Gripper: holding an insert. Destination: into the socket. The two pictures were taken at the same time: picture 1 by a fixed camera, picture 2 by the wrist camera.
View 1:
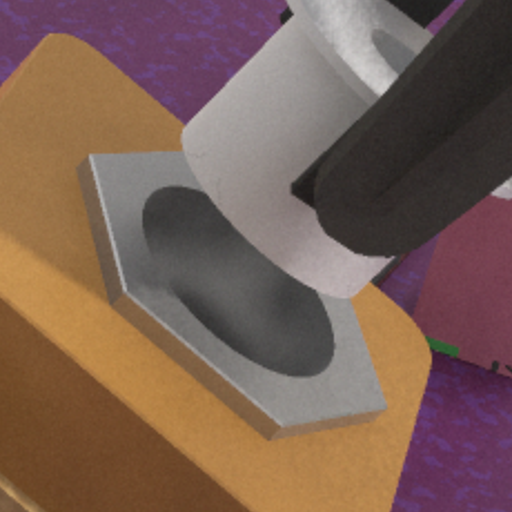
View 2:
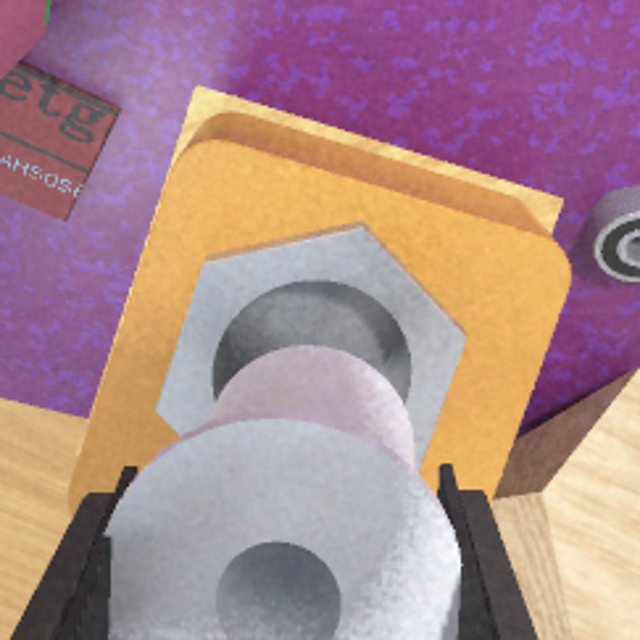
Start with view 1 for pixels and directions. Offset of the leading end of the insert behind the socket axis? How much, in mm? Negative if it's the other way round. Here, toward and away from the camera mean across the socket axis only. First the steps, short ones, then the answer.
View 1: leading end at (271, 208), socket at (239, 279)
View 2: leading end at (310, 448), socket at (312, 375)
Let g be the gap along the axis, d the offset away from view 1's camera, and s the offset downward in view 1
s ≈ -4.4 mm
In view 1 it looks 11.6 mm out along the axis: 0.89 g + 0.46 d = 11.6
In view 2 it looks -0.1 mm across the axis (right is positive): -0.9 d + 0.44 s = -0.1
Solving: g = 14.1 mm, d = -2.0 mm
Answer: -2.0
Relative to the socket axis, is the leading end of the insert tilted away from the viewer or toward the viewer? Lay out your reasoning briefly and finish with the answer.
If it were straight, the insert would be seen about 64° from end-on
It's seen about 71° from end-on
Its rear end leans 71 - 64 = 7° away from the viewer, so its leading end points toward the viewer
Answer: Toward
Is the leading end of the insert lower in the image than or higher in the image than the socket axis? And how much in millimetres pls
Higher, 4.4 mm
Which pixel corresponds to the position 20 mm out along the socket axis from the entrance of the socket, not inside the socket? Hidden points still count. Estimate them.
(319, 200)
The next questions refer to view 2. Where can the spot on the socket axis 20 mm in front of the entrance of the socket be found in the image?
(310, 446)
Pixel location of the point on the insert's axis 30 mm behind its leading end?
(281, 588)
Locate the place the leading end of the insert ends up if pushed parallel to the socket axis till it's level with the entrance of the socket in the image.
(311, 398)
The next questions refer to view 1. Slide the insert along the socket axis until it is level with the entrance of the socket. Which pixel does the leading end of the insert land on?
(215, 264)
